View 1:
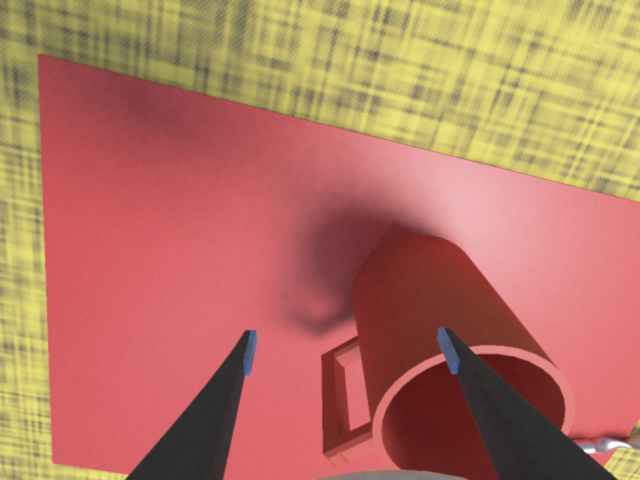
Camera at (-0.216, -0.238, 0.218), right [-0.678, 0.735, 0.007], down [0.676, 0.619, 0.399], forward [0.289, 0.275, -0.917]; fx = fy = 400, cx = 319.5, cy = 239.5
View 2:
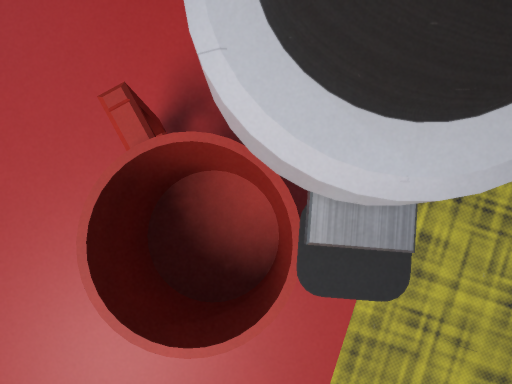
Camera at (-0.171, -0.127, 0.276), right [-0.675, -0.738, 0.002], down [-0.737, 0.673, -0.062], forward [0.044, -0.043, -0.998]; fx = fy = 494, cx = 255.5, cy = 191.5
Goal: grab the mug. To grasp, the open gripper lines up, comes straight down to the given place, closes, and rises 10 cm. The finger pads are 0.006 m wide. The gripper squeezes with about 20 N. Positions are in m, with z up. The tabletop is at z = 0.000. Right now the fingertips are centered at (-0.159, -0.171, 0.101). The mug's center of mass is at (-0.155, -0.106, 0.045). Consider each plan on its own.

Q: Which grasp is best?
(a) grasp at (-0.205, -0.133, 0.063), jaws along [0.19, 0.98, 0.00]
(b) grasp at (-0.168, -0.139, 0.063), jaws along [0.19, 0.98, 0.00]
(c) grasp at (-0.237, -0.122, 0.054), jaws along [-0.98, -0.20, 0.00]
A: (b)

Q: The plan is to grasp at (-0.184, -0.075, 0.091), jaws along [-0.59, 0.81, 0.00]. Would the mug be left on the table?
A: No.

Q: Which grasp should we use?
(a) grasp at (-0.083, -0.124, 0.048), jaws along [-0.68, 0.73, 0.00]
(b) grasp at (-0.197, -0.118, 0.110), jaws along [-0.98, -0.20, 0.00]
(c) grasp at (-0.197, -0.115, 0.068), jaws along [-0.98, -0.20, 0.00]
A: (c)

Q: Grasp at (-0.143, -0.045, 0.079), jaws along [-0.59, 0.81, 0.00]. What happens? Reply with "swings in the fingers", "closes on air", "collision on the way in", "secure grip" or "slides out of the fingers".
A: closes on air

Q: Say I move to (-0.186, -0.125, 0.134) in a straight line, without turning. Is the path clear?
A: Yes.

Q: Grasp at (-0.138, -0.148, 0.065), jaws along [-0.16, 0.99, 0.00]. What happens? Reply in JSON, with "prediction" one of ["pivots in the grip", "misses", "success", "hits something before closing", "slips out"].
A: {"prediction": "success"}

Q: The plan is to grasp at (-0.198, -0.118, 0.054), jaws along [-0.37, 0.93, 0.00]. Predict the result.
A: It slips out as the fingers close.

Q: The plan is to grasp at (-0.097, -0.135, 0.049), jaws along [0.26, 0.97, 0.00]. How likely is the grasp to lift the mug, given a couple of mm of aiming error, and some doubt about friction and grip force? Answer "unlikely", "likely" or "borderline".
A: borderline
